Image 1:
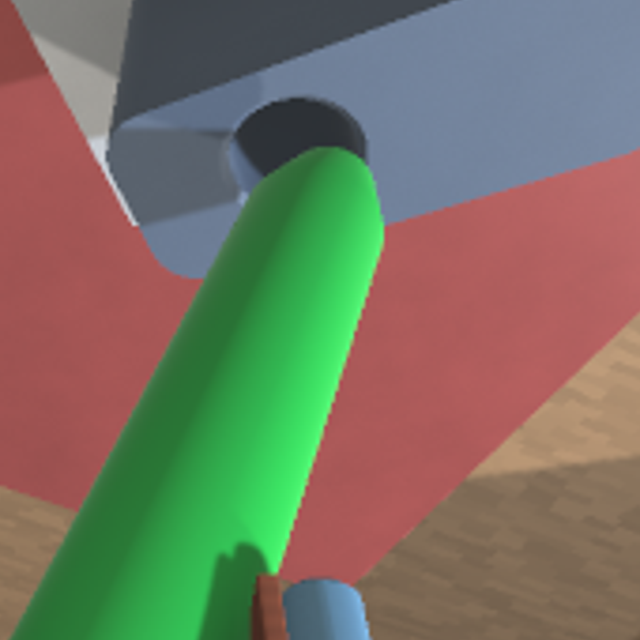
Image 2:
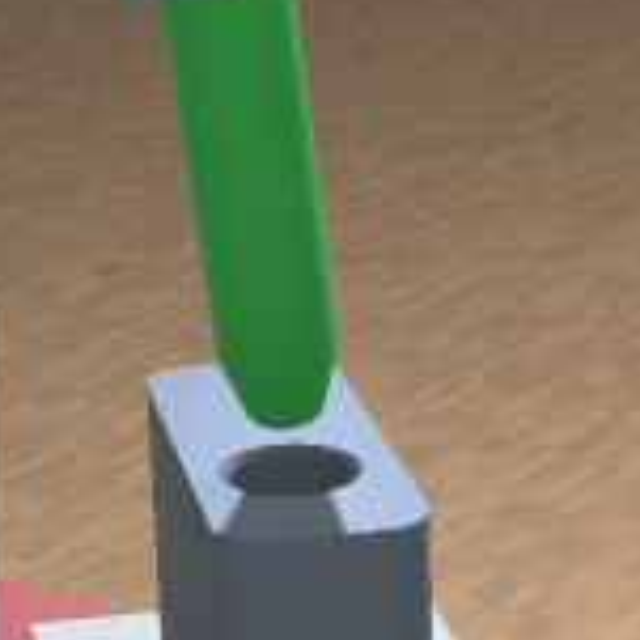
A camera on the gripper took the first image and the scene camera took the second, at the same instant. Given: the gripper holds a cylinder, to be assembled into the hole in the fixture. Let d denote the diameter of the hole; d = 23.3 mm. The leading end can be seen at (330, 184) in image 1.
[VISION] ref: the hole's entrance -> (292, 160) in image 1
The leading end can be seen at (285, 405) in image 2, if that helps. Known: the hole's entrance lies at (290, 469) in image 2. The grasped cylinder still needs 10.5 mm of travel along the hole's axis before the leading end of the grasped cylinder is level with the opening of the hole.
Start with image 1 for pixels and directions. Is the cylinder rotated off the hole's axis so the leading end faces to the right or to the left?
right
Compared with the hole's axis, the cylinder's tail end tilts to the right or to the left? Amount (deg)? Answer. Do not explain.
left, 17 deg
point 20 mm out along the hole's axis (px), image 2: (286, 367)
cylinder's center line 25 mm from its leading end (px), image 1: (295, 267)
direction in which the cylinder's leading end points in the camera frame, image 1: [0.38, -0.57, 0.73]
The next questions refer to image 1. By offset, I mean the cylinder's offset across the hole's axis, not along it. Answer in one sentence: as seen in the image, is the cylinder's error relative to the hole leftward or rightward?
Its error is rightward.
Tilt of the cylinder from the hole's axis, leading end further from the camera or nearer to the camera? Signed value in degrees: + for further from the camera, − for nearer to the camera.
5
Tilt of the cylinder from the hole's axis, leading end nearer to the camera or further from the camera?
further
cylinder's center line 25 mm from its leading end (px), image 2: (269, 295)
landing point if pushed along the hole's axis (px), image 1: (325, 152)
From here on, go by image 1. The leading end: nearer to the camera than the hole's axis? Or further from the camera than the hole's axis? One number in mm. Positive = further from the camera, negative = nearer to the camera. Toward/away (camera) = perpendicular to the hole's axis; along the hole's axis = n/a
-1
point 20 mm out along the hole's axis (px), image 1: (300, 224)
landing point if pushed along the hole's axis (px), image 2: (287, 458)
